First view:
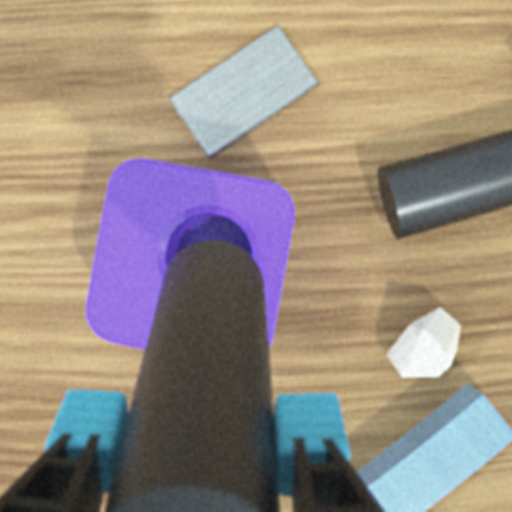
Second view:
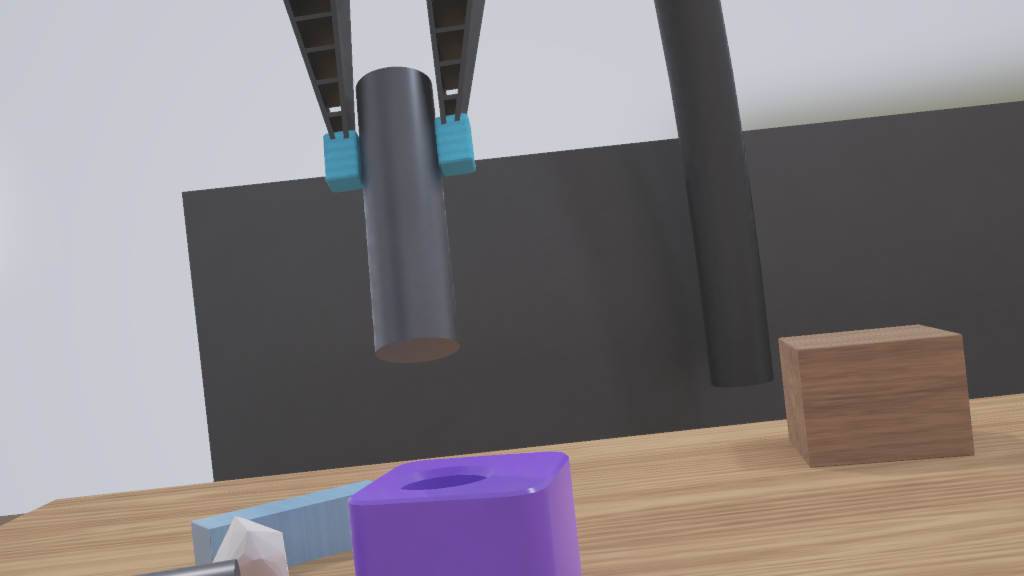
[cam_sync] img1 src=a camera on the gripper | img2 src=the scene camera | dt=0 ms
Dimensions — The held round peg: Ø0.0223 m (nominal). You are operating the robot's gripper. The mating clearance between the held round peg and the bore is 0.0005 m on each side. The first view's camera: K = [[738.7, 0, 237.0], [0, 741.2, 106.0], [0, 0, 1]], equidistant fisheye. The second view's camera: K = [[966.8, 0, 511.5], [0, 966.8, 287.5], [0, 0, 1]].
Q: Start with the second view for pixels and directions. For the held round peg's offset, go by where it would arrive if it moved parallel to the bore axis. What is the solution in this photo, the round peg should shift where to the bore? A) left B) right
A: B
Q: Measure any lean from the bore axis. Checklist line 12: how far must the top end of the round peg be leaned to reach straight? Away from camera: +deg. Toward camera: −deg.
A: -20.1°
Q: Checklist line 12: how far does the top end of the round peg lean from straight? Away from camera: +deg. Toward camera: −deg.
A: 20.1°
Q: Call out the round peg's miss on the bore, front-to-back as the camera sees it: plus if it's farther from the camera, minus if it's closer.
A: +6 mm
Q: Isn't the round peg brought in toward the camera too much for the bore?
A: No
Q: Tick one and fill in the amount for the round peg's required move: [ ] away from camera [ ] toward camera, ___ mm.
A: Toward camera, 6 mm
